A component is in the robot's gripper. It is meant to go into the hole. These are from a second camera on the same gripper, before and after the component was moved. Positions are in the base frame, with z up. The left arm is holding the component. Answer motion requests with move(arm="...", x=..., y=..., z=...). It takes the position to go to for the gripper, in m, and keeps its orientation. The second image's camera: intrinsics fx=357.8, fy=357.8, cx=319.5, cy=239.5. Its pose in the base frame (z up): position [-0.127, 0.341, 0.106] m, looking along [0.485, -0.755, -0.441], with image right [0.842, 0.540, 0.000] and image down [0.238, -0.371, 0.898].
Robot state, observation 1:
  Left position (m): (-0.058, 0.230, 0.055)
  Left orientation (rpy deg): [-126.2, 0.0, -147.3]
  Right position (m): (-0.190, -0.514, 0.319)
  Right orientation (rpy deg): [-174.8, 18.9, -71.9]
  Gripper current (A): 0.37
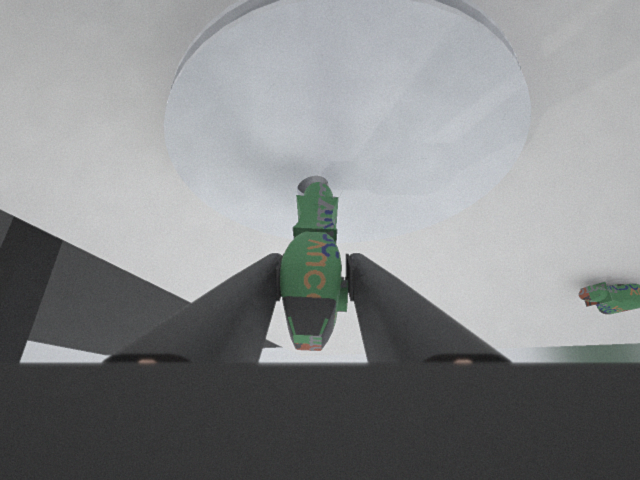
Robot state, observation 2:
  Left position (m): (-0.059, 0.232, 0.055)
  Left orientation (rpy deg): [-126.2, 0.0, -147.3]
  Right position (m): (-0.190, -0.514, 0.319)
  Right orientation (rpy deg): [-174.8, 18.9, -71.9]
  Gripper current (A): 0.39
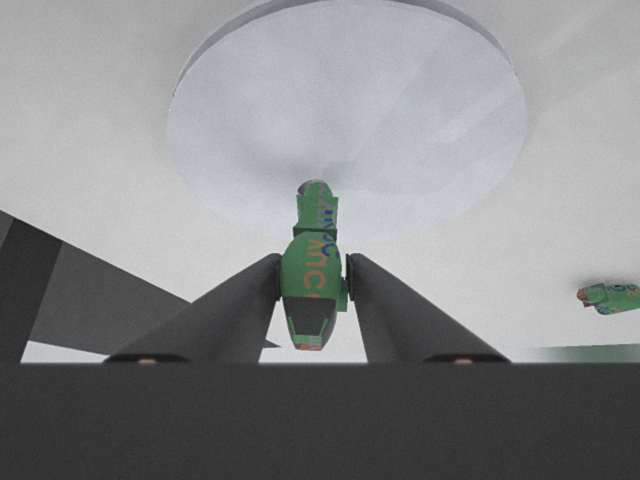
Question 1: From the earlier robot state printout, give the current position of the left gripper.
(-0.059, 0.232, 0.055)
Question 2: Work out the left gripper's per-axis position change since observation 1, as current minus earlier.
(-0.001, 0.002, 0.000)
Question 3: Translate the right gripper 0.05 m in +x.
move(arm="right", x=-0.140, y=-0.514, z=0.319)
